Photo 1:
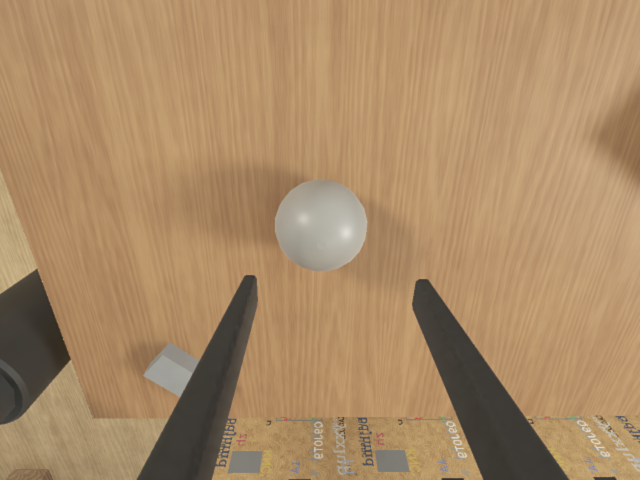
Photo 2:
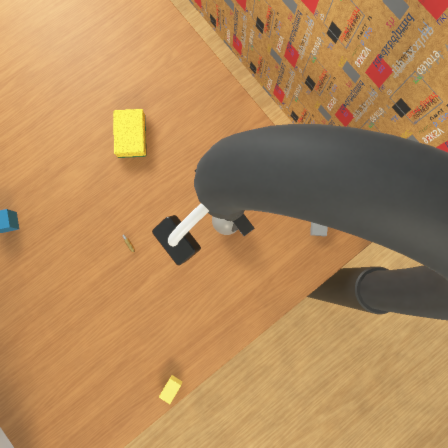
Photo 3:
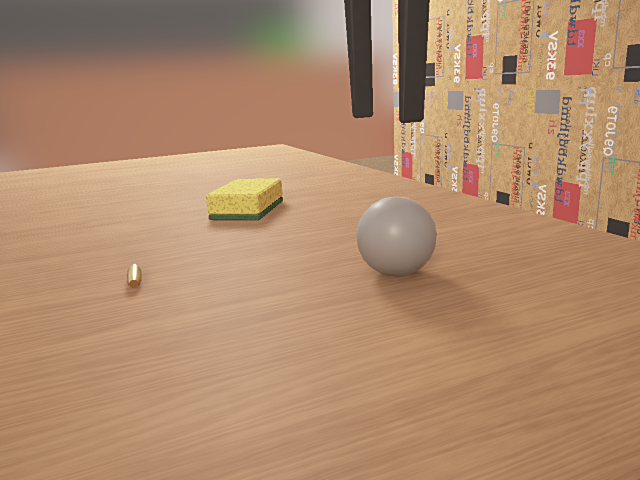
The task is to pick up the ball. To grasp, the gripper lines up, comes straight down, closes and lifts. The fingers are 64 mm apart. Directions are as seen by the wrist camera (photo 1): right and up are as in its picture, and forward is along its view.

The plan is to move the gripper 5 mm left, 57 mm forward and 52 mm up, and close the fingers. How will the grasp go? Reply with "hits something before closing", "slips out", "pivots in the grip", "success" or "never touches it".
slips out

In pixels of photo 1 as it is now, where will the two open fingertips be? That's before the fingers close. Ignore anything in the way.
(265, 183) and (378, 186)

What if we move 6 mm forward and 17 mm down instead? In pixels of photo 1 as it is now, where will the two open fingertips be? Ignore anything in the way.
(259, 327) and (410, 330)

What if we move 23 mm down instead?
(257, 346) and (413, 349)

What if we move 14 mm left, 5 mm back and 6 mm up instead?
(219, 276) and (381, 280)

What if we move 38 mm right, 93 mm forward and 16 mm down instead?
(339, 294) and (434, 296)
